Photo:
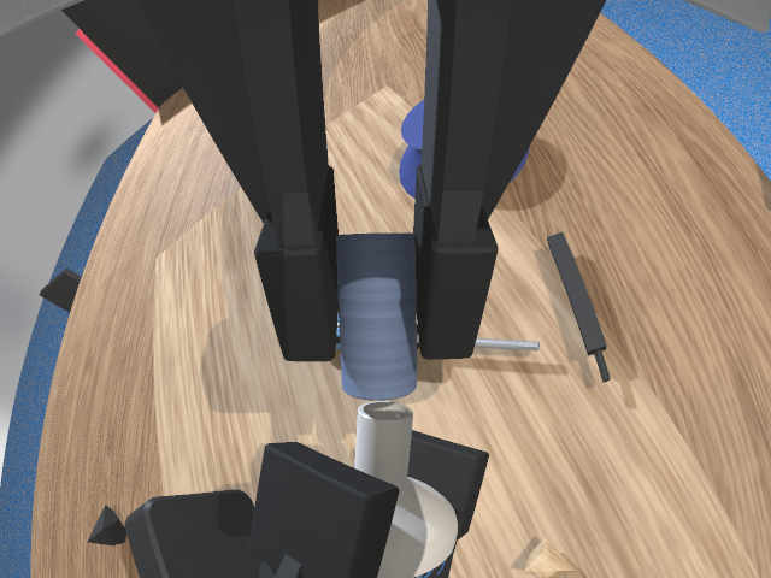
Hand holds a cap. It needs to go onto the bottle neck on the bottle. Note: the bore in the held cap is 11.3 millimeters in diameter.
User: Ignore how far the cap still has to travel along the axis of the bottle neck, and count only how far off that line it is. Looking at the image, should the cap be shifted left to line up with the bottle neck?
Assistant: No

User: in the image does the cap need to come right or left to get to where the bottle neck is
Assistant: right

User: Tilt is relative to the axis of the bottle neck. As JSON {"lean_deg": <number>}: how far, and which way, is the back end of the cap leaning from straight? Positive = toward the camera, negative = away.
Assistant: {"lean_deg": 2}

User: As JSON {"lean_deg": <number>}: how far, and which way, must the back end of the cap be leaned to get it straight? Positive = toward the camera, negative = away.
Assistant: {"lean_deg": -2}

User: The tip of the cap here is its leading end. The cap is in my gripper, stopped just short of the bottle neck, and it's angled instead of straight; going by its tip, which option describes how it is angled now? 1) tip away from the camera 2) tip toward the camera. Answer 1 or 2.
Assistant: 1

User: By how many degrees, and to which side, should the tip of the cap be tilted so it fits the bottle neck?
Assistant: 5° to the left

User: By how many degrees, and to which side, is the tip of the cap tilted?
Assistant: 5° to the right
